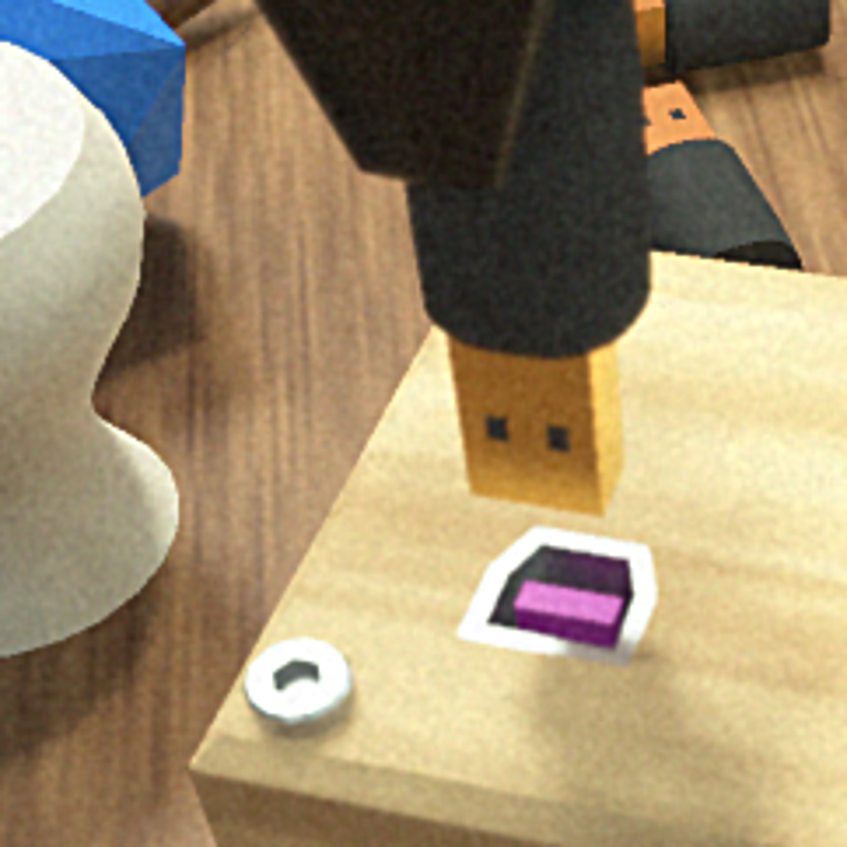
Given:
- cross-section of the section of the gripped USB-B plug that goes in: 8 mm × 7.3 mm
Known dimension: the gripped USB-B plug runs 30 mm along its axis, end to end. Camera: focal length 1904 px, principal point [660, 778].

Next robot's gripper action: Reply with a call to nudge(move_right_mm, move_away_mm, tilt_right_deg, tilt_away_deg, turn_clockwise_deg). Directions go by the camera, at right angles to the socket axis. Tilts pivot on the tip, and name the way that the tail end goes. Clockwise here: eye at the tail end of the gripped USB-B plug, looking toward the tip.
nudge(-0.1, -0.1, 0, 0, 0)
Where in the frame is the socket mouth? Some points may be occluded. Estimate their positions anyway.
[567, 593]
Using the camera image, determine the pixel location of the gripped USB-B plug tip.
[555, 467]
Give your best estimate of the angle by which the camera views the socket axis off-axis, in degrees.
44°
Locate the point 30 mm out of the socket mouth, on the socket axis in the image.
[521, 175]
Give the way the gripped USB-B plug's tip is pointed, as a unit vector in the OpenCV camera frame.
[0.03, 0.62, 0.78]
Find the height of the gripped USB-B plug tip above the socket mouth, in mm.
10 mm
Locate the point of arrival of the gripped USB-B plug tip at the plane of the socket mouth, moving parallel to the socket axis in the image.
[569, 591]
